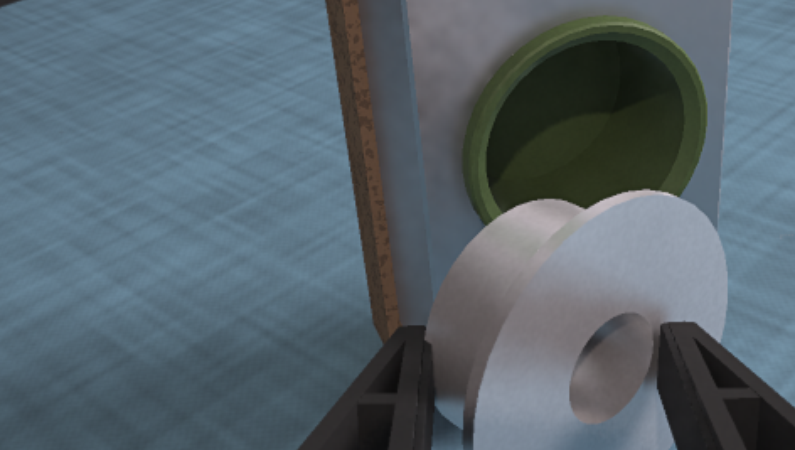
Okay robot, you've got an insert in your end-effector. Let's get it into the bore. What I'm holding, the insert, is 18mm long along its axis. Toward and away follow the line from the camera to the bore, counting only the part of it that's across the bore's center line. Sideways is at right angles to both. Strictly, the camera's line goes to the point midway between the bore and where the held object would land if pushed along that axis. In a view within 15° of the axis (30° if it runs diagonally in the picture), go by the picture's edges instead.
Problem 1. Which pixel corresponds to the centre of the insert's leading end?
(521, 317)
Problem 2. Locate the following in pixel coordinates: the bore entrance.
(592, 150)
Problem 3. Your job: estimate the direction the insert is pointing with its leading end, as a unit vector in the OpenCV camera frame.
[-0.65, -0.34, 0.68]
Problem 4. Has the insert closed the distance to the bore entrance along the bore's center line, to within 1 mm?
no
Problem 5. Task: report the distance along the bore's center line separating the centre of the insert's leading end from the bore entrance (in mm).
28.2 mm
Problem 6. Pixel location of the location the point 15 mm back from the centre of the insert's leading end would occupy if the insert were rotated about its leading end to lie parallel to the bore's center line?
(564, 380)
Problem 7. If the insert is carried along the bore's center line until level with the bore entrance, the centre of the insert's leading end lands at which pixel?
(455, 223)
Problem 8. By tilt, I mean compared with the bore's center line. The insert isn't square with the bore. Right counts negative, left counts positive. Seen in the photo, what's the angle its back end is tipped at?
-19°
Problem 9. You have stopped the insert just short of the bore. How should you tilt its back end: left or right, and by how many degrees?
Left, 19°
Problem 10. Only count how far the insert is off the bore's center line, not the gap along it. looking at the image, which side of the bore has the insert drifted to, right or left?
left
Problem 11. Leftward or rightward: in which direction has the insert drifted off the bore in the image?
Leftward
